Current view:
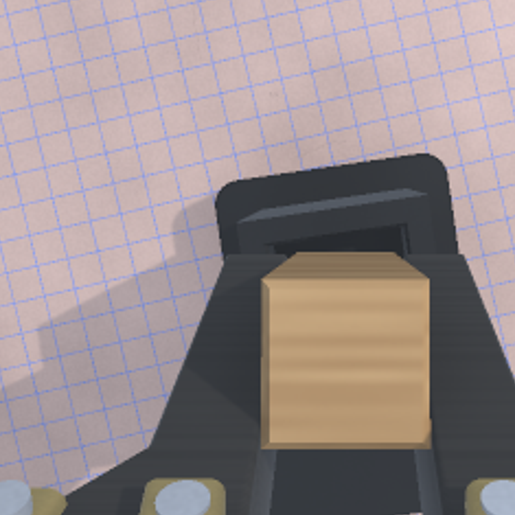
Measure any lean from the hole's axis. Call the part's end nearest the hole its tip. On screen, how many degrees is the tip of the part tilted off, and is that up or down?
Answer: 3°, down
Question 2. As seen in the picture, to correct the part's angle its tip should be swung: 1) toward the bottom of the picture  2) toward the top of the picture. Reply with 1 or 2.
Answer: 2
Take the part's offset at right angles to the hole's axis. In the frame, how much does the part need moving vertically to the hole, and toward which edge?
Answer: 0.9 mm, toward the bottom edge
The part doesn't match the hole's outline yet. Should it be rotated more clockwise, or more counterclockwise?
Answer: It should be rotated more counterclockwise.
